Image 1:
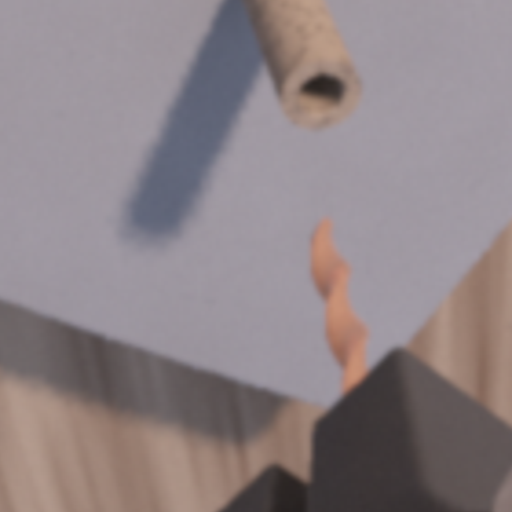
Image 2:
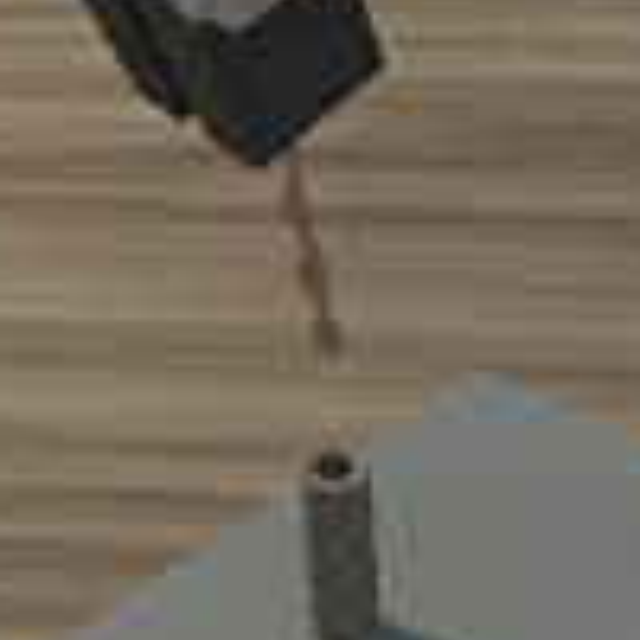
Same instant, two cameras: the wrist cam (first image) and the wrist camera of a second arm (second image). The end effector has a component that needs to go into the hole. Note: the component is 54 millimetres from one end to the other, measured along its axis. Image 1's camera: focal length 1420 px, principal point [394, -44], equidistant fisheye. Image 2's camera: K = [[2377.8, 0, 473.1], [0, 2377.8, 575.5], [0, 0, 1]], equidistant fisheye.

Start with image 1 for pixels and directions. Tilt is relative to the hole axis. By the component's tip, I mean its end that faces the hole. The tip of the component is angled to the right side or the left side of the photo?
It is angled to the right side.
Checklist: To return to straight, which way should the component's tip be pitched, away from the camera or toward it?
The tip should be pitched 7° toward the camera.
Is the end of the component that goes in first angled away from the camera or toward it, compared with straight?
away
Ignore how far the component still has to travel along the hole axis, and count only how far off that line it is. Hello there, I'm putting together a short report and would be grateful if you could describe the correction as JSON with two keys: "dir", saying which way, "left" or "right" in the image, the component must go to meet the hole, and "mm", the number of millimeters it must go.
{"dir": "right", "mm": 4}
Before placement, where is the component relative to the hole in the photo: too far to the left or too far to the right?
It's too far to the left.
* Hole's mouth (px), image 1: [321, 95]
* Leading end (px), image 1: [321, 233]
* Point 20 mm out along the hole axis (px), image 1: [375, 225]
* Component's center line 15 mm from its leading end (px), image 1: [349, 341]
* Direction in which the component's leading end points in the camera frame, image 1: [-0.19, -0.39, 0.90]
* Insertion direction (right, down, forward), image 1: [-0.27, -0.47, 0.84]
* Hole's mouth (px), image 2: [333, 466]
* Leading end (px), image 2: [327, 350]
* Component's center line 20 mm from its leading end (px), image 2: [294, 193]
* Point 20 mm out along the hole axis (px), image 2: [323, 314]
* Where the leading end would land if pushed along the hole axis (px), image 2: [337, 492]
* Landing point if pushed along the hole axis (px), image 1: [277, 111]
